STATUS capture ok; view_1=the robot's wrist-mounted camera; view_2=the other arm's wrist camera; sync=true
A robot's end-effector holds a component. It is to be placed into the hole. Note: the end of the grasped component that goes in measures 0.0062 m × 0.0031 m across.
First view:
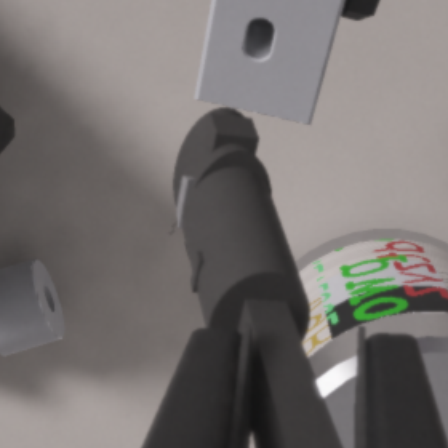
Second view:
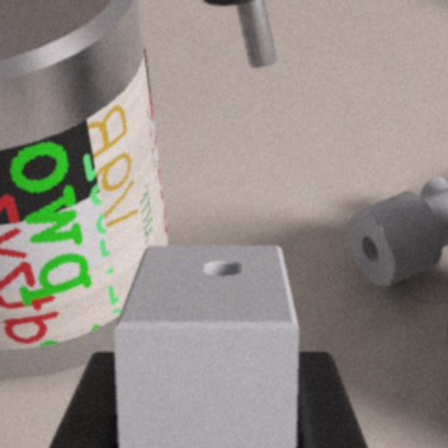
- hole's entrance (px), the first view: (259, 40)
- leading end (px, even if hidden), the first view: (205, 140)
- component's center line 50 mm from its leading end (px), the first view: (275, 379)
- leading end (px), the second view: (263, 59)
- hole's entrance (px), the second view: (222, 268)
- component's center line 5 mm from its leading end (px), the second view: (253, 13)
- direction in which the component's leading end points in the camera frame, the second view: [0.23, 0.81, 0.54]
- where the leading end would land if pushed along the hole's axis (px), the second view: (260, 267)
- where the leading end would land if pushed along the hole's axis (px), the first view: (227, 35)
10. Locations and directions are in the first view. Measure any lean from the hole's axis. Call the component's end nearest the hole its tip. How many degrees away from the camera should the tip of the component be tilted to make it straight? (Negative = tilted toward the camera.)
-14°
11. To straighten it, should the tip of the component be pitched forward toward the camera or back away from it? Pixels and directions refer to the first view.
The tip should be pitched forward toward the camera.
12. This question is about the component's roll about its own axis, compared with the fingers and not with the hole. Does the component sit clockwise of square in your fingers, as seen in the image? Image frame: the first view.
Yes
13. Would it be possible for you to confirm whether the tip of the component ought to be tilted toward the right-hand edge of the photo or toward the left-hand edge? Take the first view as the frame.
It ought to be tilted toward the right-hand edge.
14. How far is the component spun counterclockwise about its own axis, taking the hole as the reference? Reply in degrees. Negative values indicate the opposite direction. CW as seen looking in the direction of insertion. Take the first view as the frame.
-2
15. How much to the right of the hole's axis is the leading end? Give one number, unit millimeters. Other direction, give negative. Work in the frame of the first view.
-5
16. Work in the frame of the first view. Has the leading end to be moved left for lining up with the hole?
no
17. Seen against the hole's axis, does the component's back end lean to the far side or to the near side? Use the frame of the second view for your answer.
near side
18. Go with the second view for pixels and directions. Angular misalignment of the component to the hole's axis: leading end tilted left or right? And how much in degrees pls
right, 13 degrees
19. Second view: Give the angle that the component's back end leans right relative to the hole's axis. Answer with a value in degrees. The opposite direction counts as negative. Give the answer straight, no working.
-13
